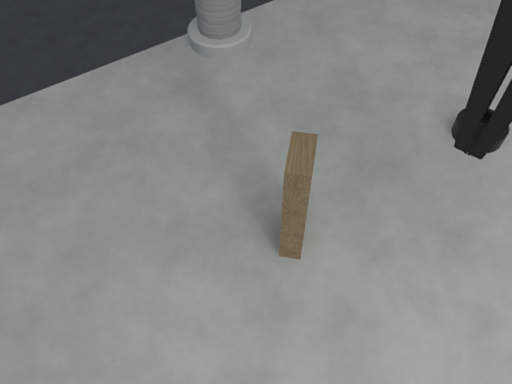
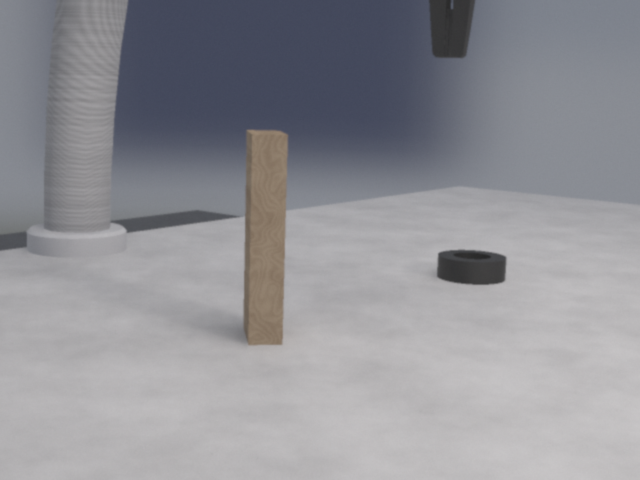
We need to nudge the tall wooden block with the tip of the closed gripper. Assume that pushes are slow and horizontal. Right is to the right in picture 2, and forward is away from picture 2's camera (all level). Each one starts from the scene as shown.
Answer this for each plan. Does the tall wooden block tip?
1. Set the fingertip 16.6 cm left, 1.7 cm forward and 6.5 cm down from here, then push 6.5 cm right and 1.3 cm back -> Yes
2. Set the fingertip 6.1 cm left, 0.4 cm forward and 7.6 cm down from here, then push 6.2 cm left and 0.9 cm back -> Yes
